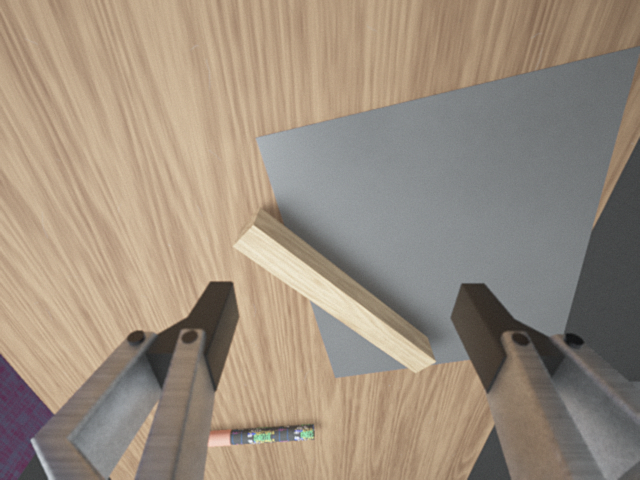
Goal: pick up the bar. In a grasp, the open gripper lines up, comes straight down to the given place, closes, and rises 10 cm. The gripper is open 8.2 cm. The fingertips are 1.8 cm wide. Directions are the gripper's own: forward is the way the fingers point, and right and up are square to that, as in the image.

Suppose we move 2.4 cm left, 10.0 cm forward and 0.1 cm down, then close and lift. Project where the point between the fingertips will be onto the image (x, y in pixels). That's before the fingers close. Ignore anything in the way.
(299, 193)

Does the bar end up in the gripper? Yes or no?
No

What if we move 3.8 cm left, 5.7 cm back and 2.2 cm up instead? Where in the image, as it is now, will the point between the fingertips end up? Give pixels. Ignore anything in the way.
(166, 424)

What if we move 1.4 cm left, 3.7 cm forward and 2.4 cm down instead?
(312, 284)

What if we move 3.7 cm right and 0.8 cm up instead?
(450, 285)

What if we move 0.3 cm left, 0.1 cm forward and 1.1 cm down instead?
(338, 320)
